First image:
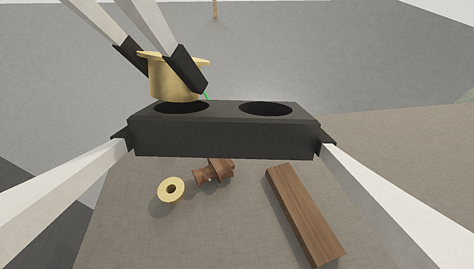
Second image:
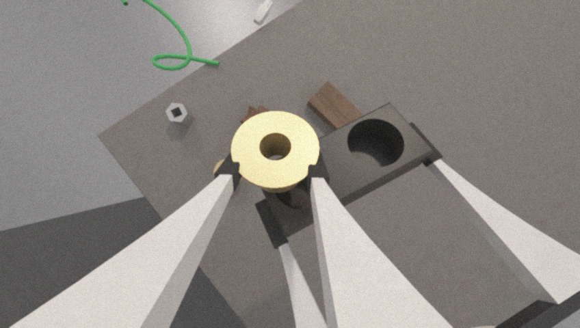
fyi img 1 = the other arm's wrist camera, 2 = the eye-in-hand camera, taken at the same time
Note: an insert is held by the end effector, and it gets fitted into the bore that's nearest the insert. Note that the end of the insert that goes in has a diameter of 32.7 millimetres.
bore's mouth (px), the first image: (182, 105)
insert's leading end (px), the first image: (175, 95)
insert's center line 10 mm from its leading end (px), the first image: (175, 81)
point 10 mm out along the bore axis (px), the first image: (180, 90)
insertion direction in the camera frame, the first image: [-0.02, 0.91, 0.41]
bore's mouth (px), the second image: (300, 180)
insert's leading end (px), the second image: (277, 167)
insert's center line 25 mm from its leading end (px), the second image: (275, 146)
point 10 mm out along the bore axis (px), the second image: (299, 175)
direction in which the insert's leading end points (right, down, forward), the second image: [-0.01, 0.43, 0.90]
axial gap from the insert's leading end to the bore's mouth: 0.37 cm
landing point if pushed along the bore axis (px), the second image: (278, 169)
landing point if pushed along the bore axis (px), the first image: (175, 100)
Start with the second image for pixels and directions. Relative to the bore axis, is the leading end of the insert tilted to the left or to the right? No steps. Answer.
left
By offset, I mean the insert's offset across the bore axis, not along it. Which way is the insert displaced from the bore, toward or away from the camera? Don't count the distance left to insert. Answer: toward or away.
away
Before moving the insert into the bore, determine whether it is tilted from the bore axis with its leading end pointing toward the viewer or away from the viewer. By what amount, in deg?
toward, 1°
